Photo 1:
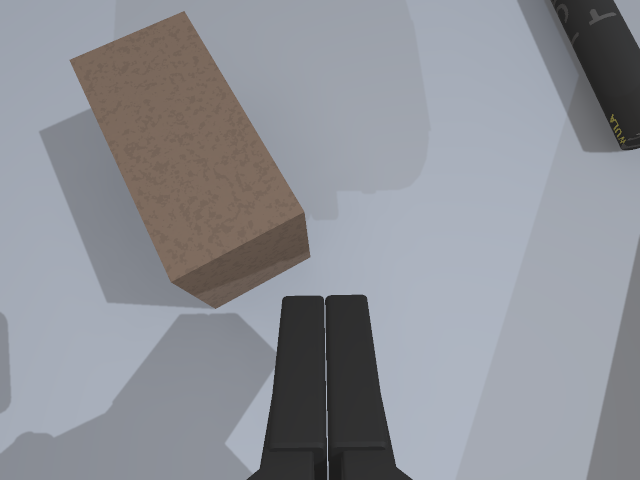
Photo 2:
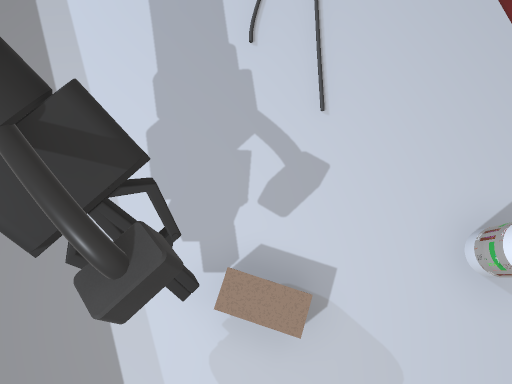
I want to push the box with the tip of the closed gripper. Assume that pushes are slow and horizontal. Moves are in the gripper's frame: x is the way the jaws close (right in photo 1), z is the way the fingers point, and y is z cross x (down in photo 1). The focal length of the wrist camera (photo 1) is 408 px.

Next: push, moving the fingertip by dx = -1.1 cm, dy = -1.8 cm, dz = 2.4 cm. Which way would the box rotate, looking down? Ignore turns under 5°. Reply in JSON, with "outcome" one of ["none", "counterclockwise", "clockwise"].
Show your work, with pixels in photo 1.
The push goes from (325, 328) to (276, 204).
In photo 1, it goes mostly up.
The center of mass is at (200, 167). Projected to the push's height, it's at (185, 141).
The push's line passes right of the center of mass.
Pushing up, right of the center of mass, turns it counterclockwise.
Answer: {"outcome": "counterclockwise"}

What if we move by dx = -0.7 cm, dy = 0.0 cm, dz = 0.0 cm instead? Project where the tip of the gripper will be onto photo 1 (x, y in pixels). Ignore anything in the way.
(292, 329)

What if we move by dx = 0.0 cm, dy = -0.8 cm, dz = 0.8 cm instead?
(324, 277)

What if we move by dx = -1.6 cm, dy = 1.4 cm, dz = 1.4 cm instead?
(267, 325)

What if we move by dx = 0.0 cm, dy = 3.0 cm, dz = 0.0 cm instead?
(326, 407)
